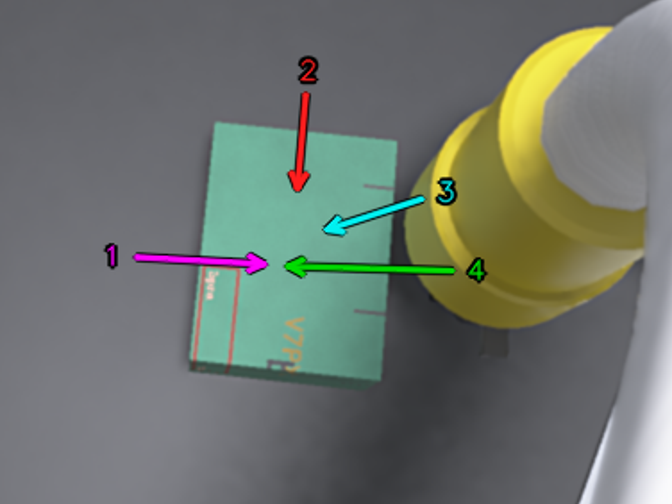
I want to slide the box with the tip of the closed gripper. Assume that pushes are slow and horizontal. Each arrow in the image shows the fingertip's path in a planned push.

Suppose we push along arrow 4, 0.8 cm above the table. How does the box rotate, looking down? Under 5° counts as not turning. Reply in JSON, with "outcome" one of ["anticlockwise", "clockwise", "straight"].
{"outcome": "straight"}
